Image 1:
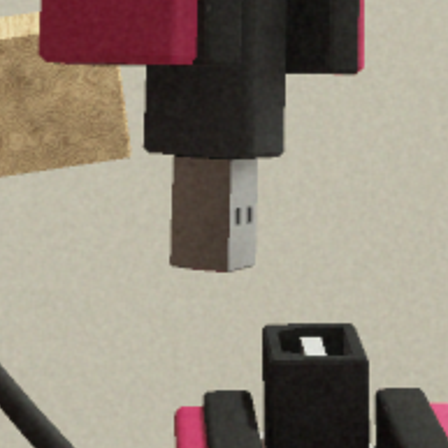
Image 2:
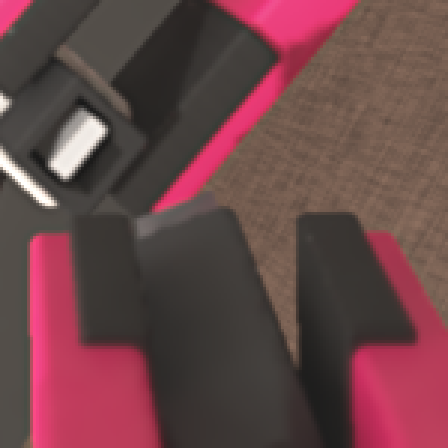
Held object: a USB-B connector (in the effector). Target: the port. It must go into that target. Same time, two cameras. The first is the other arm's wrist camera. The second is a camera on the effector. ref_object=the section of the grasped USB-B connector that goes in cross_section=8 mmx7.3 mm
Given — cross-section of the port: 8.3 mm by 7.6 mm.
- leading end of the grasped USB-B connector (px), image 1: (210, 266)
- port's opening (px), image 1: (313, 340)
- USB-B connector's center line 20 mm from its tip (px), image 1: (216, 81)
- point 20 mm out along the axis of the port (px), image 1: (311, 161)
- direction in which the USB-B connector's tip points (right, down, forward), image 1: [-0.04, 0.99, -0.15]
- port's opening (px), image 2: (79, 149)
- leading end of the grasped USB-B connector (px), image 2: (187, 238)
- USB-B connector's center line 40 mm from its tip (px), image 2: (241, 439)
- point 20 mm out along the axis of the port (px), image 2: (127, 196)
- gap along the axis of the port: 8.7 mm
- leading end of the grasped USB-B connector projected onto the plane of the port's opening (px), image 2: (164, 215)
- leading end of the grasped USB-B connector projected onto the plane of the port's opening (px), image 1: (212, 345)

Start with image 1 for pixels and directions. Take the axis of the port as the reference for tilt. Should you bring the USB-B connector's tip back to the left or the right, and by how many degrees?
The right, 2°

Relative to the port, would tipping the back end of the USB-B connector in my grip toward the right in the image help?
No

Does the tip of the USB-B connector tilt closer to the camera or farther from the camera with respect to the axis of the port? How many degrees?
closer, 12°

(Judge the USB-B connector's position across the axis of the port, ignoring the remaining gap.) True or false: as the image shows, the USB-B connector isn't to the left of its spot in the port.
False

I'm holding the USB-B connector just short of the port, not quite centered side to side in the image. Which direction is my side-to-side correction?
Rightward.

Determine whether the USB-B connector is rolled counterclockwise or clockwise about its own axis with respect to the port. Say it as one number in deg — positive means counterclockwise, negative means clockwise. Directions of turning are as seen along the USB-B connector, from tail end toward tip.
-25

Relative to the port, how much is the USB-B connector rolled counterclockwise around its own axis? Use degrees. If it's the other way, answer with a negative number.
-25

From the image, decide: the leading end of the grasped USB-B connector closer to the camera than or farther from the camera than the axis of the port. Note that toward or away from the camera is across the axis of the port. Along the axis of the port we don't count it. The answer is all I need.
closer

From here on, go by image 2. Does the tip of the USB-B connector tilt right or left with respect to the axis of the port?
right

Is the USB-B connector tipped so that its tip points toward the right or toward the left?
Its tip points toward the right.

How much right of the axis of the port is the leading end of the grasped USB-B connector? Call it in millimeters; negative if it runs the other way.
8.8

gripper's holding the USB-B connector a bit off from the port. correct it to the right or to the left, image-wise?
to the left

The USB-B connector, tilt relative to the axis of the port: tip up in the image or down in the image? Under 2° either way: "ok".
up

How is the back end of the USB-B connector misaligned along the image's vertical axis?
Tilted down
